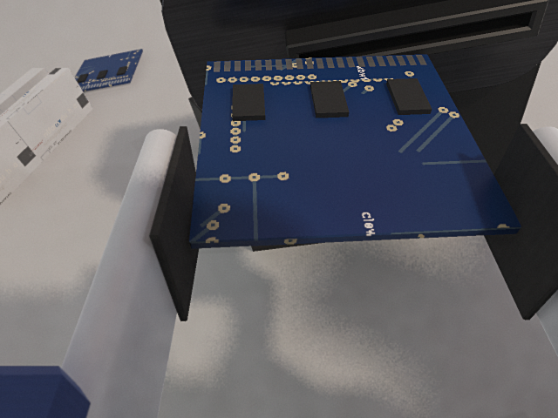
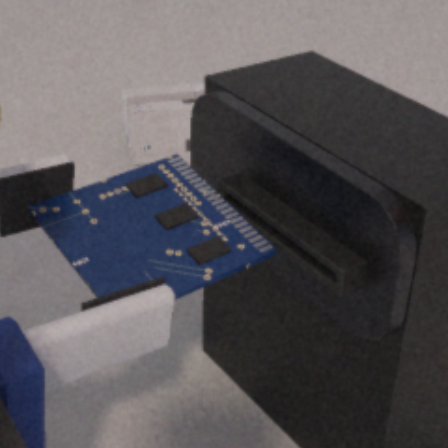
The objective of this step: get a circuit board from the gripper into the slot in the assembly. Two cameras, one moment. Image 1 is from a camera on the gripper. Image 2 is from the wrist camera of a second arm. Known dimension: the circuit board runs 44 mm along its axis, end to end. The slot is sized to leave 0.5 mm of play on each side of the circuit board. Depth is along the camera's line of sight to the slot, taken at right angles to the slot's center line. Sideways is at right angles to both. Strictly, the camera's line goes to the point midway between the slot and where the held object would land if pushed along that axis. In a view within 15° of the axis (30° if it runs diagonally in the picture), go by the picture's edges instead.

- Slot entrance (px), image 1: [411, 41]
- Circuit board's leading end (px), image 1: [317, 61]
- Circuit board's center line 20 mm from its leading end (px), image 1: [331, 124]
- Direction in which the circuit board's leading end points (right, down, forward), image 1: [-0.05, -0.78, 0.63]
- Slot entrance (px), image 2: [274, 234]
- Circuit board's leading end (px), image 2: [224, 201]
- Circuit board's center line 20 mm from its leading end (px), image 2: [157, 227]
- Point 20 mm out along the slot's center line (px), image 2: [205, 259]
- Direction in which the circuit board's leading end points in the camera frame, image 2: [0.81, -0.36, 0.47]
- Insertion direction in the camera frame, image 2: [0.82, -0.31, 0.48]
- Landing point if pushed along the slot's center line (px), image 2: [230, 199]
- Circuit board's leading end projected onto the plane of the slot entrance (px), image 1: [316, 56]

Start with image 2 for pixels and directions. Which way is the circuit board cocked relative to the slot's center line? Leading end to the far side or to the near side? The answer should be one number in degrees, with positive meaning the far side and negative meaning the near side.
-1

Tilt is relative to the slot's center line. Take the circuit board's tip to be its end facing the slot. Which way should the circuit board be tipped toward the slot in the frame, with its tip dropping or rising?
dropping

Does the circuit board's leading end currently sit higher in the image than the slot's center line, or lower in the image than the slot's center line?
Higher

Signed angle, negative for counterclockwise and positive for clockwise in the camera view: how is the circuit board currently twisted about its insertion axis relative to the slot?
10°

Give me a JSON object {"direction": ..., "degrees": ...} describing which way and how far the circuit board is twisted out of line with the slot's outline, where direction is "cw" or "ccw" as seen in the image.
{"direction": "cw", "degrees": 10}

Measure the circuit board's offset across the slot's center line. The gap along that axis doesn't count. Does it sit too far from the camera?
Yes.

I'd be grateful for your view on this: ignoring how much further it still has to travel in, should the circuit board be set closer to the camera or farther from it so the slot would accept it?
closer
